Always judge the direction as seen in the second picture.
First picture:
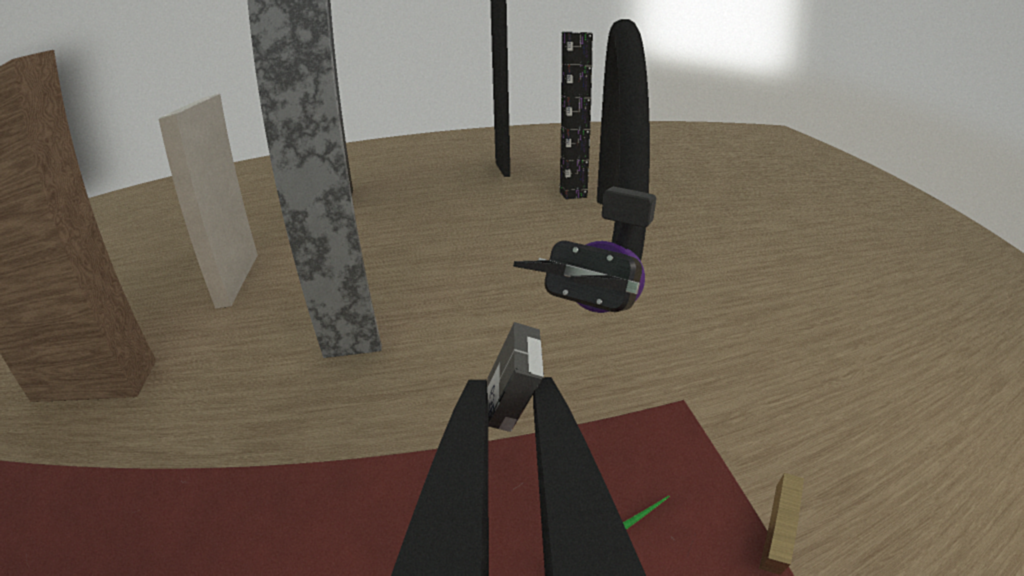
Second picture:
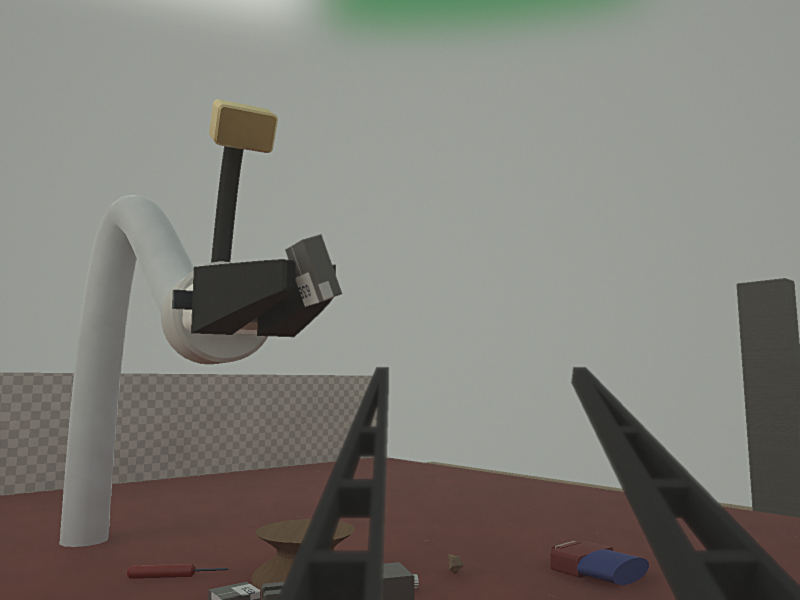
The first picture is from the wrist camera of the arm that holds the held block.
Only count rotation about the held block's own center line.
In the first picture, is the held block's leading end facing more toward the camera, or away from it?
away

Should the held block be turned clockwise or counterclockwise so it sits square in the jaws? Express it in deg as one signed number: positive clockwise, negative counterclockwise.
22
